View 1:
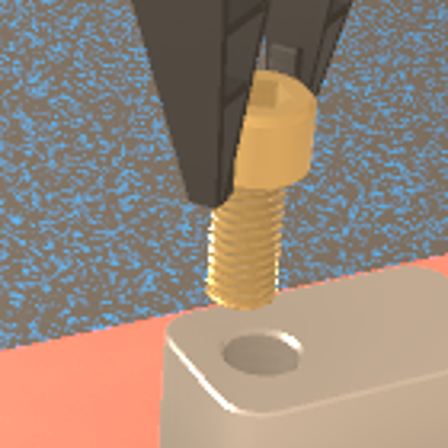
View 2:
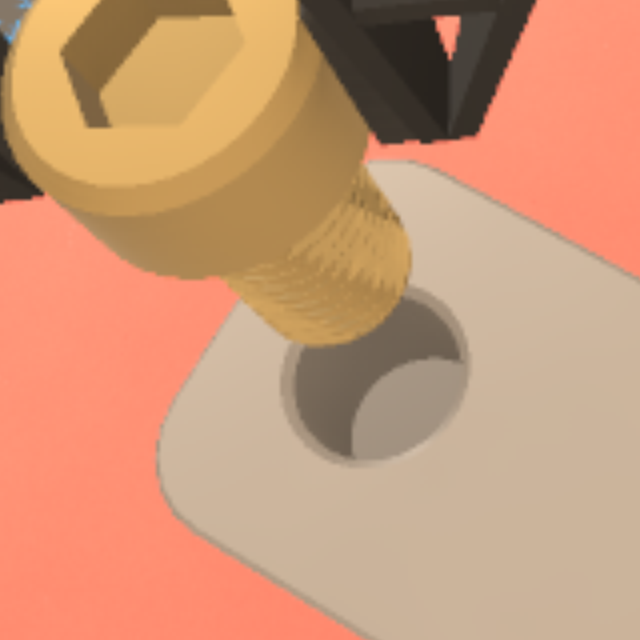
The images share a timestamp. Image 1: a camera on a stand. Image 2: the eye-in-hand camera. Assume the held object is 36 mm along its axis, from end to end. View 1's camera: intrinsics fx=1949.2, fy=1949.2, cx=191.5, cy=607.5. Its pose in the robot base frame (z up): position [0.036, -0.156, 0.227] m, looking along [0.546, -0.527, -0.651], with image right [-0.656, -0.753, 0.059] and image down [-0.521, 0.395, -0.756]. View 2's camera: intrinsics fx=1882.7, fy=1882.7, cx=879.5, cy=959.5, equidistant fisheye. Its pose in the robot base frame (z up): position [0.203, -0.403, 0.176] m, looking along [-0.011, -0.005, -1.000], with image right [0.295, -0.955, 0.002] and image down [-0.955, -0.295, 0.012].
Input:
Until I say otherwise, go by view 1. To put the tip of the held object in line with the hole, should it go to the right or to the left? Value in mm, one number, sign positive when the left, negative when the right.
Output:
-4
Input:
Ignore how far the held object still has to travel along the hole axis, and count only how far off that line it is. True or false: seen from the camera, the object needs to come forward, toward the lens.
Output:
True
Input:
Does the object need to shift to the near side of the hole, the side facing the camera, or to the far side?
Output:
near
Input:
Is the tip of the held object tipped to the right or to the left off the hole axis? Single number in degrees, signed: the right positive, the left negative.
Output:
0
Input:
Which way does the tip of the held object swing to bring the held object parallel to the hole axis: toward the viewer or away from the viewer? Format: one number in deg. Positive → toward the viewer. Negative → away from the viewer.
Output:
0
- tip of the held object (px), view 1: (240, 293)
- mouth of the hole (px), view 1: (261, 351)
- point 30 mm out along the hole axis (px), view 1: (277, 193)
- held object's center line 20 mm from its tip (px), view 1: (250, 185)
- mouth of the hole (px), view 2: (373, 373)
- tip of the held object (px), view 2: (333, 270)
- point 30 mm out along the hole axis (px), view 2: (246, 231)
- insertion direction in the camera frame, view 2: [0.00, -0.01, 1.00]
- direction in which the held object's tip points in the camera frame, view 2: [0.00, -0.01, 1.00]
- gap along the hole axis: 10 mm
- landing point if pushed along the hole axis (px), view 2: (369, 315)
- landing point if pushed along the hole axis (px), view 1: (236, 343)
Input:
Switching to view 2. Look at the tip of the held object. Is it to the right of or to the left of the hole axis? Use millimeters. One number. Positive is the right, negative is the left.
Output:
-1
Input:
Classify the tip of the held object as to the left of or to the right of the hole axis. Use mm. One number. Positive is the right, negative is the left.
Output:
-1
